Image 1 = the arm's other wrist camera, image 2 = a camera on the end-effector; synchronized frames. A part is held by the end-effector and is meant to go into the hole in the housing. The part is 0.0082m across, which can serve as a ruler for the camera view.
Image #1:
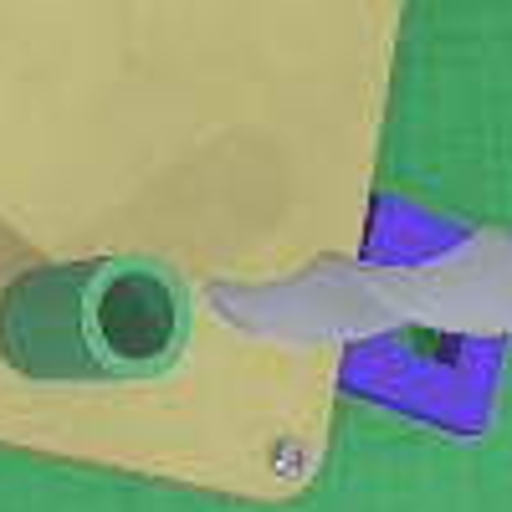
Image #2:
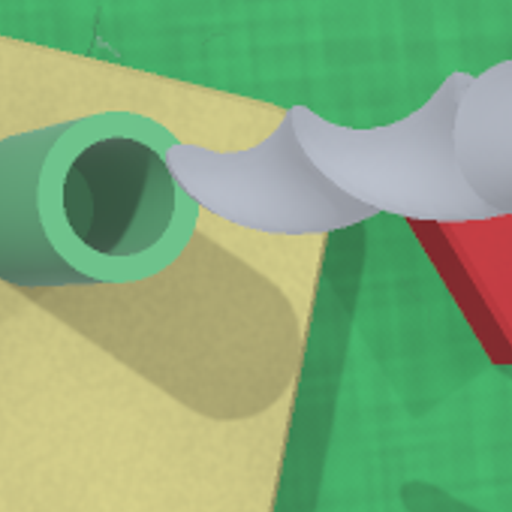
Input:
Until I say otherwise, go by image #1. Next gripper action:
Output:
It's lined up and straight, so slide it straight in.
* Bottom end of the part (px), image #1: (237, 306)
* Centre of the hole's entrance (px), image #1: (137, 315)
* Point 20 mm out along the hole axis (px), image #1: (245, 305)
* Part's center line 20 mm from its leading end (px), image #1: (370, 292)
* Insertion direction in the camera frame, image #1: [-0.46, 0.00, 0.89]
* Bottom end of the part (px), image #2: (214, 182)
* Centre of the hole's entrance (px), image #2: (119, 196)
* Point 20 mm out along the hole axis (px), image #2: (222, 181)
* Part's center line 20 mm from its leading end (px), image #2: (343, 163)
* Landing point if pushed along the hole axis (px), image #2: (118, 196)
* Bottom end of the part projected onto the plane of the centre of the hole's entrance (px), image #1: (137, 315)
